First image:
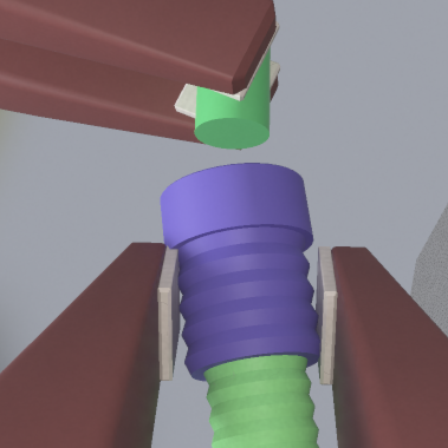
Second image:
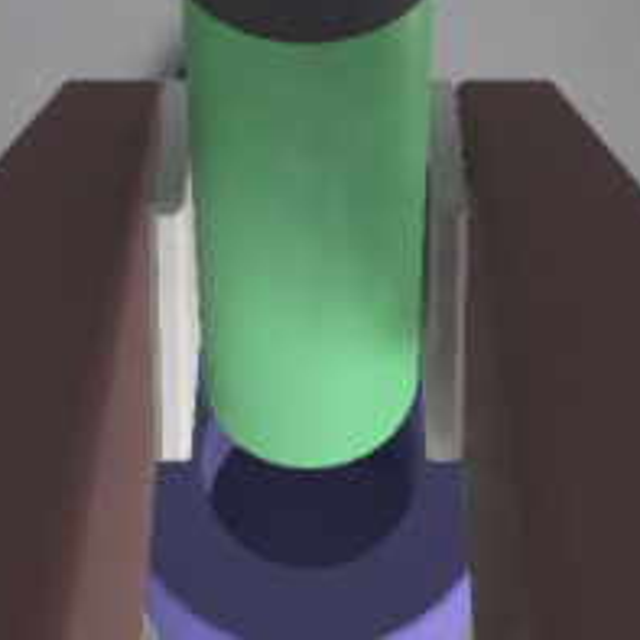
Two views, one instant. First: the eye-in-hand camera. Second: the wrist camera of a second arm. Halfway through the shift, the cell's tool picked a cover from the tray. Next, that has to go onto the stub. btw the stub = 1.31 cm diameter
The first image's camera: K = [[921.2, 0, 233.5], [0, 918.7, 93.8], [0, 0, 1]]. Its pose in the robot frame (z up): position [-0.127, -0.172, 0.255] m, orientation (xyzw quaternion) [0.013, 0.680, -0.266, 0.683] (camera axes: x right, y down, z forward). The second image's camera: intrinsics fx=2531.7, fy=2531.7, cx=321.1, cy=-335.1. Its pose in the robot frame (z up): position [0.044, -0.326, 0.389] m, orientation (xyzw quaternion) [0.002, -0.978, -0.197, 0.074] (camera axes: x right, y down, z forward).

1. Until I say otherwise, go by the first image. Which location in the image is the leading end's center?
(232, 191)
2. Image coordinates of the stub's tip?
(232, 134)
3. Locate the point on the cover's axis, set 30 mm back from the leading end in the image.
(256, 371)
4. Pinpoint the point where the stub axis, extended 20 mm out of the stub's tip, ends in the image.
(228, 244)
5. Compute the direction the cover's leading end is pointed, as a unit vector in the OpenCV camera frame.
[-0.13, -0.88, 0.45]
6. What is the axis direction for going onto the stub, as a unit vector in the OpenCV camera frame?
[0.03, -0.89, 0.46]
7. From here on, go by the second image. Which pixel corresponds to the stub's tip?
(309, 370)
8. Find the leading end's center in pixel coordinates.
(310, 461)
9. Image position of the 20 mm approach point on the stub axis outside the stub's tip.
(310, 541)
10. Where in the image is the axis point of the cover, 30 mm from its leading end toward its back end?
(308, 625)
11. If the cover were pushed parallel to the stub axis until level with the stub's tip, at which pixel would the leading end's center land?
(309, 366)
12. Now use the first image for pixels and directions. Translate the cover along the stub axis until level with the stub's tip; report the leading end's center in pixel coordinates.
(233, 134)
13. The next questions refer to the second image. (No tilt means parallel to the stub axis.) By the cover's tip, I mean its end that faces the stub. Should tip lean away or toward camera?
away
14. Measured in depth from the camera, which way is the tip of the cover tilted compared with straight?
Toward the camera
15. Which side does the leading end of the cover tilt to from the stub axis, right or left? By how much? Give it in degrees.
0 degrees
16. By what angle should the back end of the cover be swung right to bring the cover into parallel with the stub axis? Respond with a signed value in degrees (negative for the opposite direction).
0
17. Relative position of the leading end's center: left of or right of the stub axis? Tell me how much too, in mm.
0 mm
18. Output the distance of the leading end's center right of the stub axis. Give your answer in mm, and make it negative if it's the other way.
0
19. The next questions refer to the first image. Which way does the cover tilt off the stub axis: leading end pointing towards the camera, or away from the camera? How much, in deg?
0 degrees
